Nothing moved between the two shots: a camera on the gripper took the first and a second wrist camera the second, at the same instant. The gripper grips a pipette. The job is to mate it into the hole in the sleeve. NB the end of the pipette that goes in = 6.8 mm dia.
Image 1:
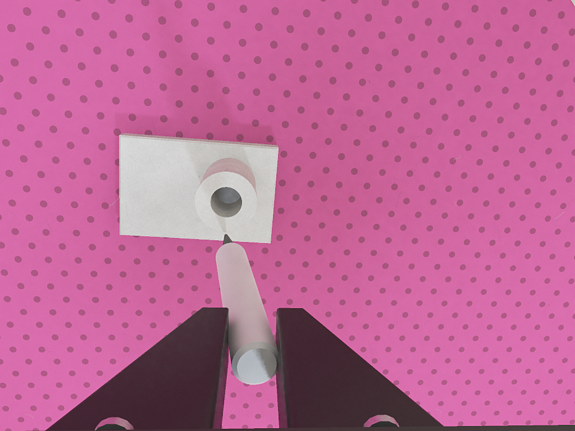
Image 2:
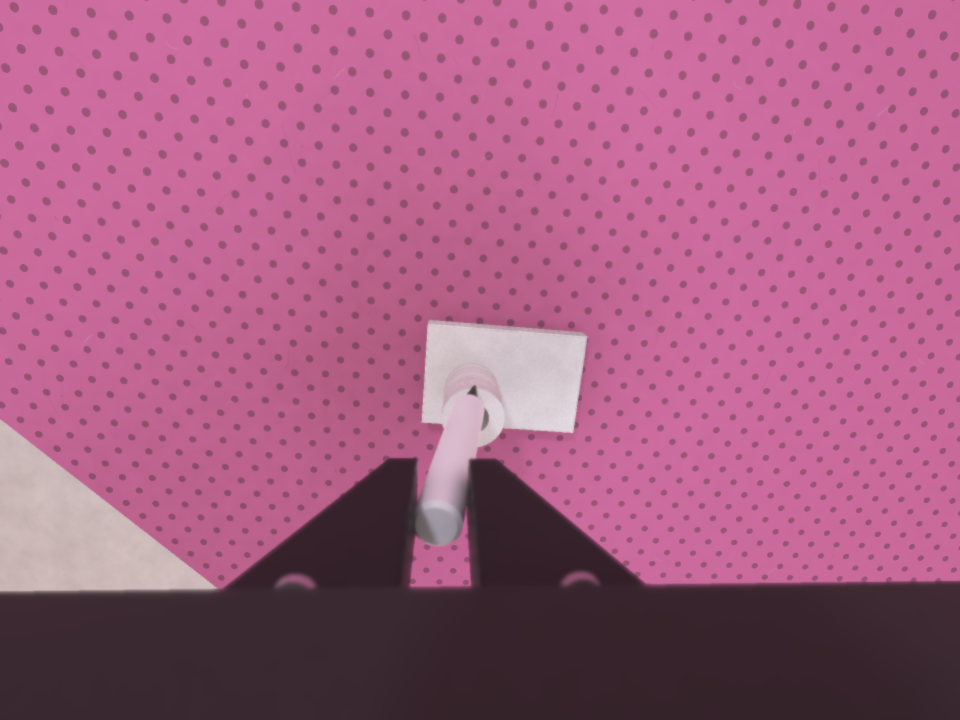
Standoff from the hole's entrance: 1.3 mm
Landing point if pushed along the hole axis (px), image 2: [474, 385]

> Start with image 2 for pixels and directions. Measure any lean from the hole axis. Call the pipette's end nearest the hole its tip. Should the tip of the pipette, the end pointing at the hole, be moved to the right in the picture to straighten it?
No
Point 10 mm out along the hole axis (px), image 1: [225, 209]
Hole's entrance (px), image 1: [226, 202]

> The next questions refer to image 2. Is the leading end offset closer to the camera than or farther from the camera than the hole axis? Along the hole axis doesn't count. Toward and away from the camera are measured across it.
Closer

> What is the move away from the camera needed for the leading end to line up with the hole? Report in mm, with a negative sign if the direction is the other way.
12.8
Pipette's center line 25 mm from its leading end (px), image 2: [467, 411]
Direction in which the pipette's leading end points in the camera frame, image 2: [0.07, -0.26, 0.96]
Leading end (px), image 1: [226, 235]
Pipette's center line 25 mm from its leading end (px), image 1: [231, 258]
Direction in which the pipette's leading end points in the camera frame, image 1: [-0.20, -0.27, 0.94]
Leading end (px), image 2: [474, 386]

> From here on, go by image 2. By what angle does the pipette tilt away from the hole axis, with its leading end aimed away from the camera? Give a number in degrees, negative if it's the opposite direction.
1
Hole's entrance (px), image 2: [473, 418]
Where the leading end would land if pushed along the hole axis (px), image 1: [226, 234]
